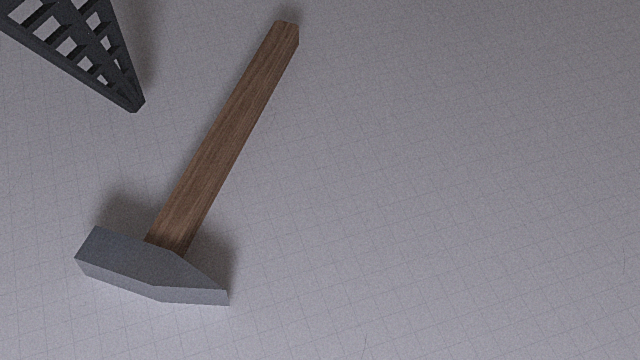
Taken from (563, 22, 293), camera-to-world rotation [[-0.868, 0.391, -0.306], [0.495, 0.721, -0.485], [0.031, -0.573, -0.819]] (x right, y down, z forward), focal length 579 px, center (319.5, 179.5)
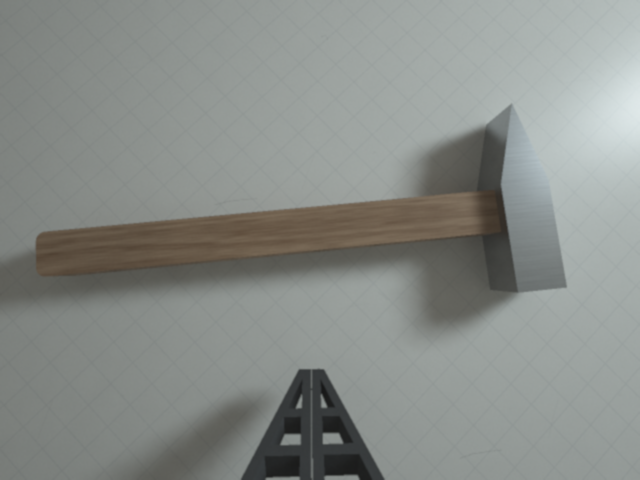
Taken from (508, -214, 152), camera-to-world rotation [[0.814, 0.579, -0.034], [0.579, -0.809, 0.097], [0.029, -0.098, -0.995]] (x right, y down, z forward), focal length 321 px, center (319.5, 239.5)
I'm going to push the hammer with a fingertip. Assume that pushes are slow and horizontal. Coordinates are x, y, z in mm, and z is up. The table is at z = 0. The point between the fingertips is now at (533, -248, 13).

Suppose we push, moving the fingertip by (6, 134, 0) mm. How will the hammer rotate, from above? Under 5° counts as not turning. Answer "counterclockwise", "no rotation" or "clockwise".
clockwise

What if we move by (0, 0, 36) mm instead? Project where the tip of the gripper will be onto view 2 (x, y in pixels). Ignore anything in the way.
(312, 412)

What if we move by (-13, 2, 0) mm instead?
(289, 352)

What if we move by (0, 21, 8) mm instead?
(342, 335)

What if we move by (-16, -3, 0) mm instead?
(276, 359)
